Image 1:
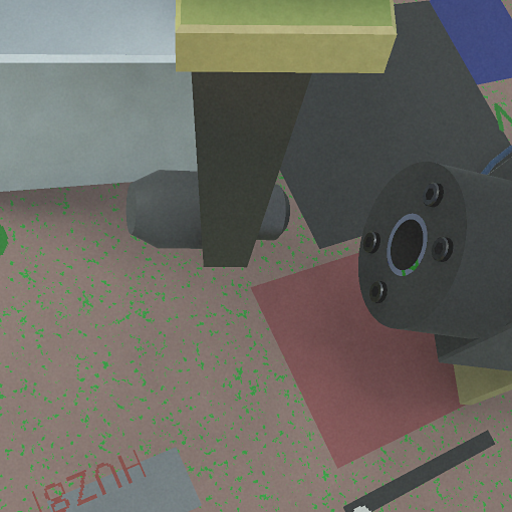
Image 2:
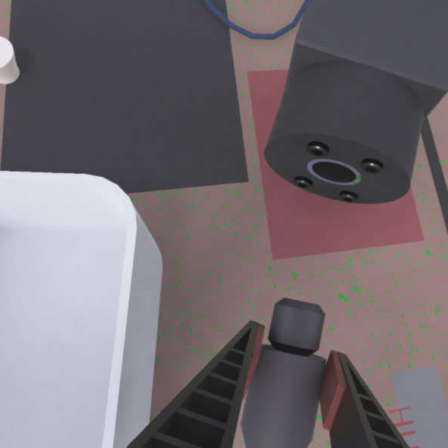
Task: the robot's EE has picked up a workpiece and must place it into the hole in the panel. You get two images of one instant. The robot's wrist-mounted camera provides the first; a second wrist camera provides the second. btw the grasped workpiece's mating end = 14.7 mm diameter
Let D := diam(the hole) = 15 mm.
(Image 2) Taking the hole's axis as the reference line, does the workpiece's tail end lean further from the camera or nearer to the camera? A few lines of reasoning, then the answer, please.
If it were straight, the workpiece would be seen about 82° from end-on
It's seen about 90° from end-on
Its tail end leans 90 - 82 = 8° further from the camera, so its leading end points nearer to the camera
Answer: further

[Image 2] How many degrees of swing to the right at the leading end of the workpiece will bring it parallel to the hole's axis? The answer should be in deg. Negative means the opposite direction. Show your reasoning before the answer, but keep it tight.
Leading end at (301, 301)
30 mm back along its center line: (279, 413)
If it were straight, that would be at (271, 414)
The difference has a component of 7.8 px to the right
At about 3.77 px/mm, that's 7.8 / 3.77 = 2.1 mm
Its tail end leans asin(2.1 / 30) = 4° that way, so its leading end points to the left
Answer: 4

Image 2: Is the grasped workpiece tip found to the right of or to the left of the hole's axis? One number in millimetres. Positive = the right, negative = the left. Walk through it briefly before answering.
Leading end at (301, 301), hole at (333, 172)
Gap along the axis ≈ 43.6 mm
Pushed straight in, it lands at (336, 167)
Its miss has a component of 1.3 px to the right
Scale that way ≈ 3.08 px/mm
Offset = 1.3 / 3.08 = 0.4 mm
Answer: 0.4

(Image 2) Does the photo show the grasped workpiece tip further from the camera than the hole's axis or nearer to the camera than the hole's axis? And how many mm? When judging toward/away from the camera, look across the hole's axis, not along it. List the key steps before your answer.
Image 2: leading end at (301, 301), hole at (333, 172)
Image 1: leading end at (282, 212), hole at (406, 244)
Let g be the gap along the axis, d the offset away from image 2's camera, and s the offset to the right in image 2
s ≈ 0.4 mm
In image 2 it looks 38.0 mm out along the axis: 0.91 g + 0.41 d = 38.0
In image 1 it looks -2.5 mm across the axis (down is positive): 0.64 d + 0.77 s = -2.5
Solving: g = 43.7 mm, d = -4.4 mm
Answer: nearer, 4.4 mm
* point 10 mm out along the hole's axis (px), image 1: (377, 239)
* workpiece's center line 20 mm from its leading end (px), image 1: (211, 210)
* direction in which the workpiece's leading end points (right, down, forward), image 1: [0.96, -0.02, 0.26]
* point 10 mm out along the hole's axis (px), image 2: (326, 199)
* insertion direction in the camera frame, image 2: [0.26, -0.88, 0.39]
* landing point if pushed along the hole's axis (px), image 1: (415, 237)
